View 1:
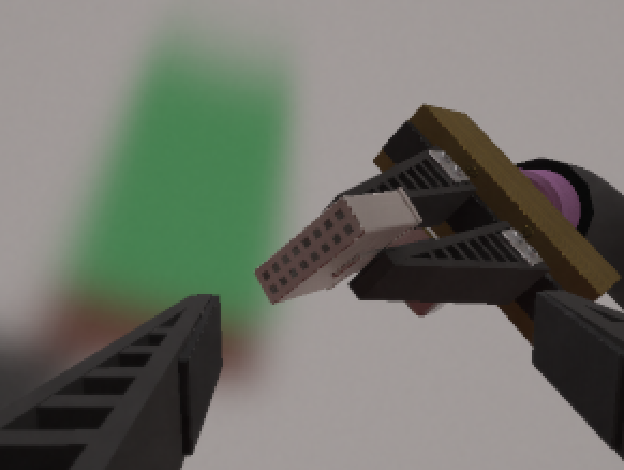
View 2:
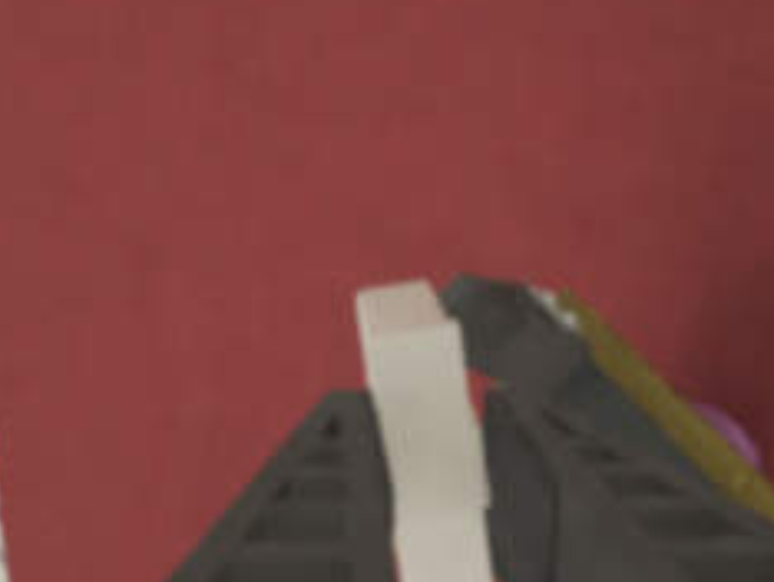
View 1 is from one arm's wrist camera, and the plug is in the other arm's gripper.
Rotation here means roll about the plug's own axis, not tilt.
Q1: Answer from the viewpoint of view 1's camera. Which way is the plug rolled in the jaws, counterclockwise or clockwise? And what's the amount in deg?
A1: clockwise, 9°
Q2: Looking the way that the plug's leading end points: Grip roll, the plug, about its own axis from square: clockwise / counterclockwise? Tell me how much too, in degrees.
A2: counterclockwise, 9°
